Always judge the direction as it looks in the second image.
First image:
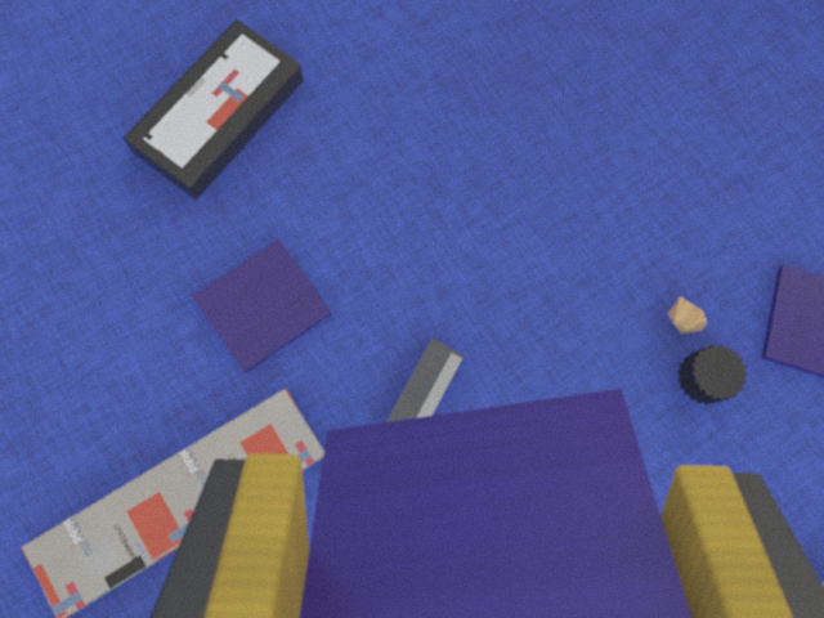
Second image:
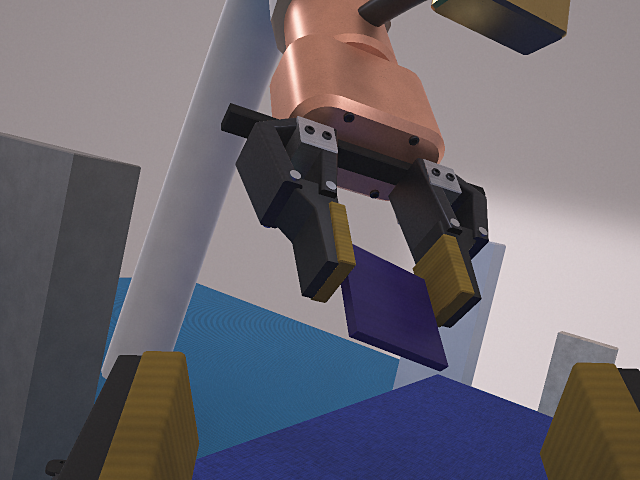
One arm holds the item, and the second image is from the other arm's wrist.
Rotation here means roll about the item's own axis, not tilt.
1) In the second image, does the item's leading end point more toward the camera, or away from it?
toward
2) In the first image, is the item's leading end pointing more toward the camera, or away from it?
away
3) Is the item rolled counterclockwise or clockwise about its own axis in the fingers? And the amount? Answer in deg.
clockwise, 13°
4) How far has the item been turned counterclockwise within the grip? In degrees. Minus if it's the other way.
-13
